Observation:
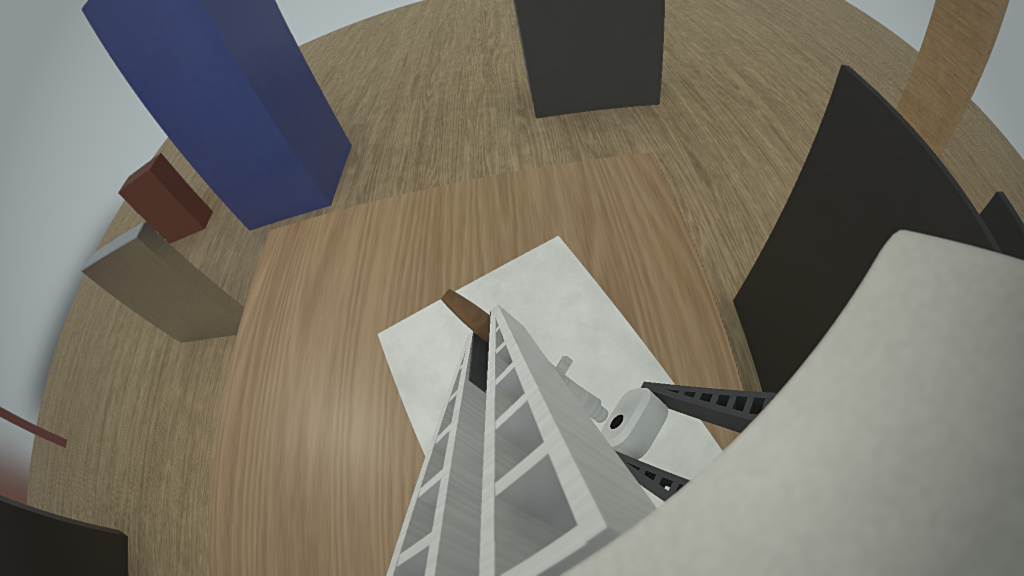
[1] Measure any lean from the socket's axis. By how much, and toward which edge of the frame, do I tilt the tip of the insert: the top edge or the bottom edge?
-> 3° toward the bottom edge
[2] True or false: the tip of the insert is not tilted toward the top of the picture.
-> False
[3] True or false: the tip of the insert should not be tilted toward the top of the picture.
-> True
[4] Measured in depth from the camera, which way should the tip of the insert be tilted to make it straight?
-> Toward the camera
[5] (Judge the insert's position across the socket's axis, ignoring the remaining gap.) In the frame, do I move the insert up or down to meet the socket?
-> up
